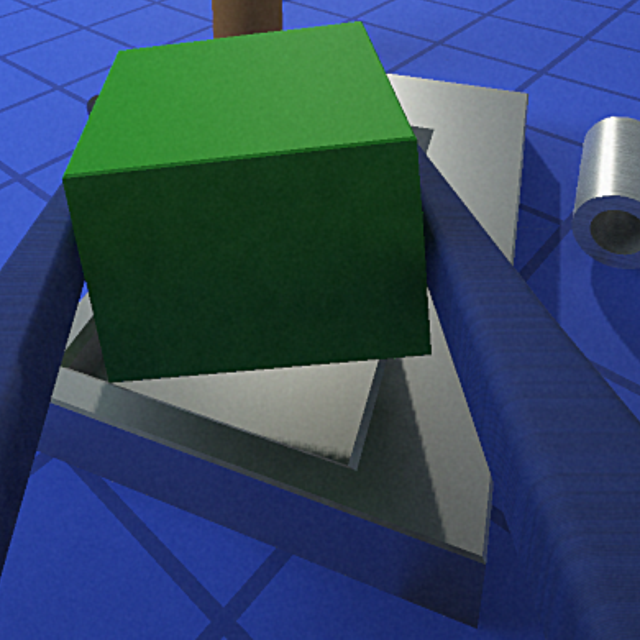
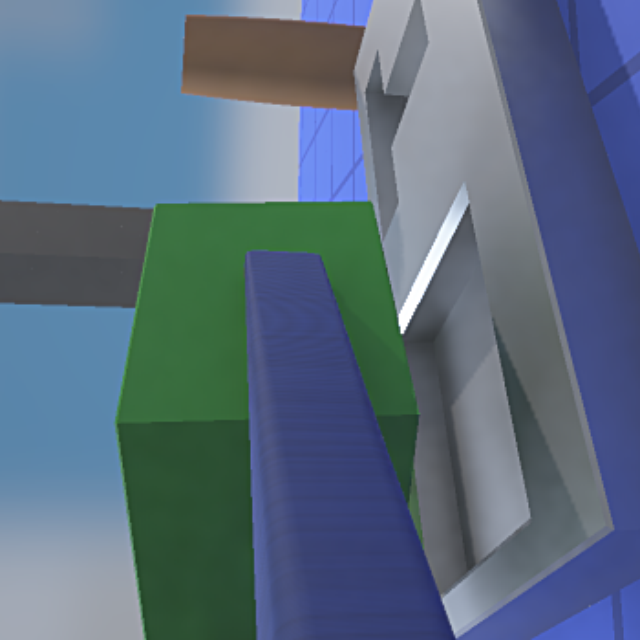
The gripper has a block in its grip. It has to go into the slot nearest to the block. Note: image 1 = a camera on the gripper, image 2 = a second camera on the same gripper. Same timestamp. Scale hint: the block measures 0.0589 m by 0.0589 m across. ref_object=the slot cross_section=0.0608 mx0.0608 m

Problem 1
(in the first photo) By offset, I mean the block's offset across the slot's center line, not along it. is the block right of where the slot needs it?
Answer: yes
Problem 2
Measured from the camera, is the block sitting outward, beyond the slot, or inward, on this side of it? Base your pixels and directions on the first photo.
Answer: Inward
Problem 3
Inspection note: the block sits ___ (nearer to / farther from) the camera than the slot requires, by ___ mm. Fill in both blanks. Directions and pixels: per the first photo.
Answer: Nearer to, 5 mm
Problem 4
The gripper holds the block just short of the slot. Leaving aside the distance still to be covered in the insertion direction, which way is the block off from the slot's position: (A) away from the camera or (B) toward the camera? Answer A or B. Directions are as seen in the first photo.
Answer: B
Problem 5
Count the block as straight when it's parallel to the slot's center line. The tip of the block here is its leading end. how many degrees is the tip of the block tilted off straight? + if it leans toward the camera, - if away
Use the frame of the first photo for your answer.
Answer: +3°
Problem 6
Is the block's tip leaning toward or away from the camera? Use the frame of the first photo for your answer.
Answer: It's leaning toward the camera.
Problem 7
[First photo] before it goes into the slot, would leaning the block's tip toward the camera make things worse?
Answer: yes
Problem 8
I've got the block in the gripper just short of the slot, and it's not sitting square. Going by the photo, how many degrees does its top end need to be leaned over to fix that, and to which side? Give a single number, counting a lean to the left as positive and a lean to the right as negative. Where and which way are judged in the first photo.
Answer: -6°
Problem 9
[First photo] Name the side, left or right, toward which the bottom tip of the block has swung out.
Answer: right
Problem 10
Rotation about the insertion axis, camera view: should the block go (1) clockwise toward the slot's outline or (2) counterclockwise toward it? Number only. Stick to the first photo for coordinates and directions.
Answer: 1
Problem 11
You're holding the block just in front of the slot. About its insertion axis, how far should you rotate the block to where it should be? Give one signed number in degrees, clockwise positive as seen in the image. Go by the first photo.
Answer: +22°
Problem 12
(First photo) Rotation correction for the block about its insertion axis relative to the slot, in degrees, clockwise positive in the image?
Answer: +22
